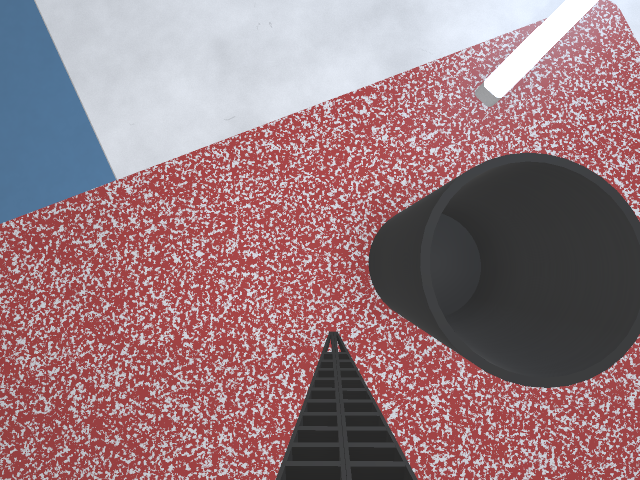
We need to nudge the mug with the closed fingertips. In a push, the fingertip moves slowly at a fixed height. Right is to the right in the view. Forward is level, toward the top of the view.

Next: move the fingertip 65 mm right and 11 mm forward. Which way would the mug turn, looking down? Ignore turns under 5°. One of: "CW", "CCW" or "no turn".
CCW

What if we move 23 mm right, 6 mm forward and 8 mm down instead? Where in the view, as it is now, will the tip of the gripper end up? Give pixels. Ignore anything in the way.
[365, 322]

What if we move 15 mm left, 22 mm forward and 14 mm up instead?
[310, 305]

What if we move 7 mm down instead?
[332, 331]

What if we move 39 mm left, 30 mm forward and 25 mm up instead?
[270, 295]

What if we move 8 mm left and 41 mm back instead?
[322, 396]
